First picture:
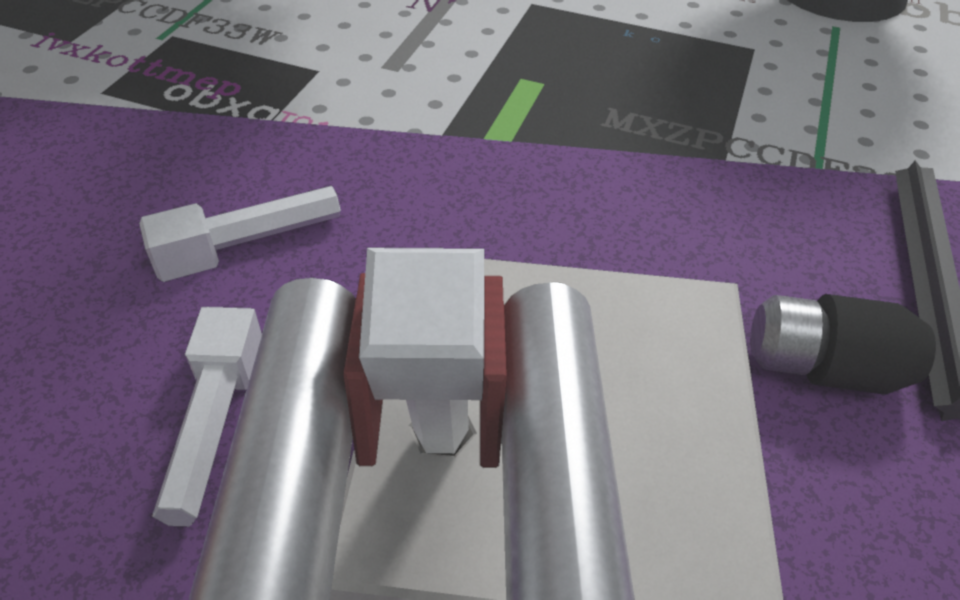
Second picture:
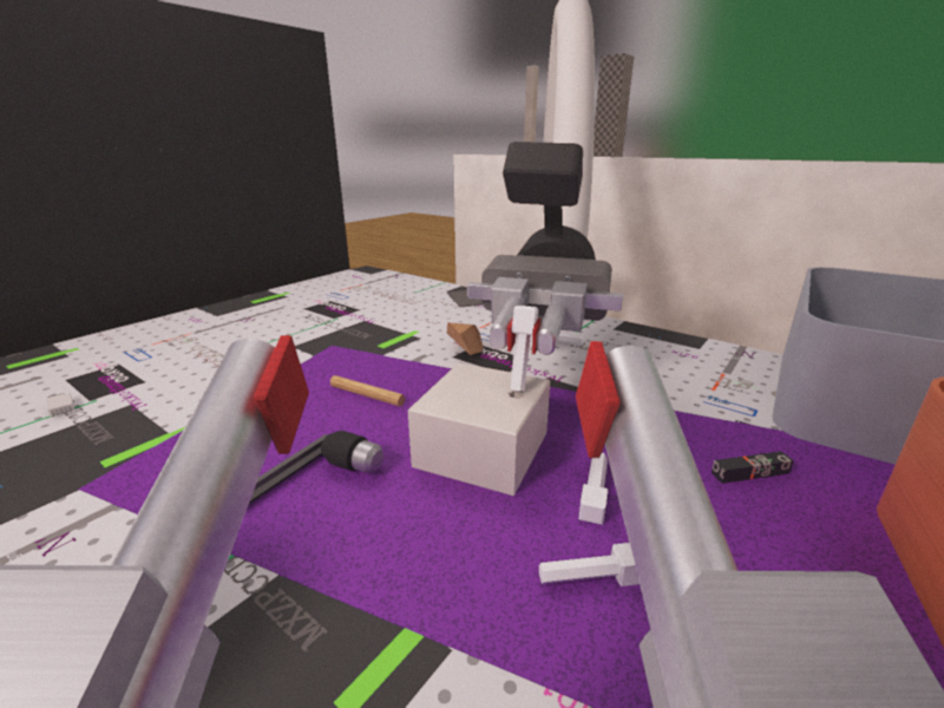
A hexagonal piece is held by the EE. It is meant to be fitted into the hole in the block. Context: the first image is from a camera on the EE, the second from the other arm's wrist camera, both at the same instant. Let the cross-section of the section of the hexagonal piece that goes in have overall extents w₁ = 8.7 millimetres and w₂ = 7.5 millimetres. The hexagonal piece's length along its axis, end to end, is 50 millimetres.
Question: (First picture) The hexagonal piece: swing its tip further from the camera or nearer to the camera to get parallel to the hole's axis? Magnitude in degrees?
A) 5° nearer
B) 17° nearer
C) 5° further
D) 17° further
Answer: B

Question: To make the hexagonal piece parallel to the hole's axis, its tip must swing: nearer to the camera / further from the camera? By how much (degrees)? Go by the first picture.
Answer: nearer, 17°

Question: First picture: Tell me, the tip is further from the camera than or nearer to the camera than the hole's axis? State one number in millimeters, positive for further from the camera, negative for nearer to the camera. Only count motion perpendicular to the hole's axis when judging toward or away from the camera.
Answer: -2

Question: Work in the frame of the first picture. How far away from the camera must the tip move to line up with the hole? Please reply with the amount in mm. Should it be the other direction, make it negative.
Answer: +2

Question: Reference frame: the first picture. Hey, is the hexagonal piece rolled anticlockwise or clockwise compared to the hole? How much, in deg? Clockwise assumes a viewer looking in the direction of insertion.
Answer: anticlockwise, 7°

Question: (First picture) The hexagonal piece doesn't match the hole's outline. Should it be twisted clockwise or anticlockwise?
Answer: clockwise

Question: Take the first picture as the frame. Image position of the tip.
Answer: x=440, y=429

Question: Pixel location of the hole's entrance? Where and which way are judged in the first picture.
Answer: x=442, y=429

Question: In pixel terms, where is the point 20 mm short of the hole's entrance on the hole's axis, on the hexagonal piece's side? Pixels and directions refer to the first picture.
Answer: x=441, y=352

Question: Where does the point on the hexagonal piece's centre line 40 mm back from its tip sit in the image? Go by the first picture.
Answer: x=428, y=333

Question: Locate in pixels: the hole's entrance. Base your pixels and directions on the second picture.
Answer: x=516, y=394

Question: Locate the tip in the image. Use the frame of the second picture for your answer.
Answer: x=517, y=389

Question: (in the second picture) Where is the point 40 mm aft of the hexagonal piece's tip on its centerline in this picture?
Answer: x=524, y=323

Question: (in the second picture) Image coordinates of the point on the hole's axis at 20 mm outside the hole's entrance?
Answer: x=517, y=364

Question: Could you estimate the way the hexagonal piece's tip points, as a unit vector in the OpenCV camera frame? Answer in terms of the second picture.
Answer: [-0.10, 0.99, 0.14]

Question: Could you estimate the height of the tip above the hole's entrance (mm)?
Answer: 2 mm

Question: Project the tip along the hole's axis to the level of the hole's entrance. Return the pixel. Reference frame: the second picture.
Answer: x=517, y=393

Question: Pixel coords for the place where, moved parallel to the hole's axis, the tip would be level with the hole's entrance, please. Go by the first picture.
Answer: x=441, y=438
